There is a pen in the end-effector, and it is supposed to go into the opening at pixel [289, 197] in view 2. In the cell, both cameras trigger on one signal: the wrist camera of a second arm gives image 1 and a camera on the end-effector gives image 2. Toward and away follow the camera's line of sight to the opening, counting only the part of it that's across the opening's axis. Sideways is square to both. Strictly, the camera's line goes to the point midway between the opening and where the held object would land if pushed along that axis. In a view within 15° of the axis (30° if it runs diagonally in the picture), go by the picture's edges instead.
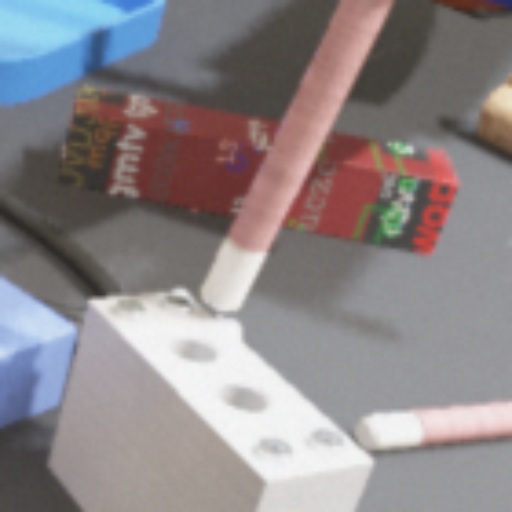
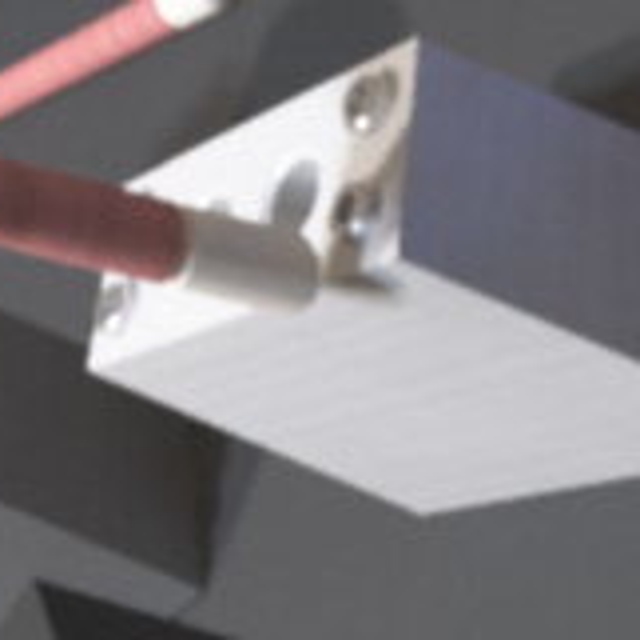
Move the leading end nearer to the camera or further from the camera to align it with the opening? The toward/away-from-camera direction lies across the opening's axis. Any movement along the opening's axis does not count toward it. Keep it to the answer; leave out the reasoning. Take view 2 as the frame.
further
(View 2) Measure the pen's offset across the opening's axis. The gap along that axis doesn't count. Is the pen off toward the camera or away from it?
toward
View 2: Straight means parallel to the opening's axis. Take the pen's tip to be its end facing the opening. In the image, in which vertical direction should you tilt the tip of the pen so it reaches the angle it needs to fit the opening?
Down
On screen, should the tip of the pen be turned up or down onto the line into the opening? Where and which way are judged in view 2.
down
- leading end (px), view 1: (217, 302)
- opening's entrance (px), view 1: (192, 347)
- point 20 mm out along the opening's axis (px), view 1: (222, 247)
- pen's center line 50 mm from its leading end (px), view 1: (343, 48)
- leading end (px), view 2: (304, 277)
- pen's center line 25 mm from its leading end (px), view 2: (29, 208)
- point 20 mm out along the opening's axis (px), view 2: (92, 112)
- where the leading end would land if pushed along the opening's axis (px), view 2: (332, 289)
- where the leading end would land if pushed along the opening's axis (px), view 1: (214, 314)
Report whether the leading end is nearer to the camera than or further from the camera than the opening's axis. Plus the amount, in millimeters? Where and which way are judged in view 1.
further, 14.0 mm
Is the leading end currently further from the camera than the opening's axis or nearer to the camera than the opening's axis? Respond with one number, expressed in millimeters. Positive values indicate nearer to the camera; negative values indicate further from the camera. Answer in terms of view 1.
-14.0
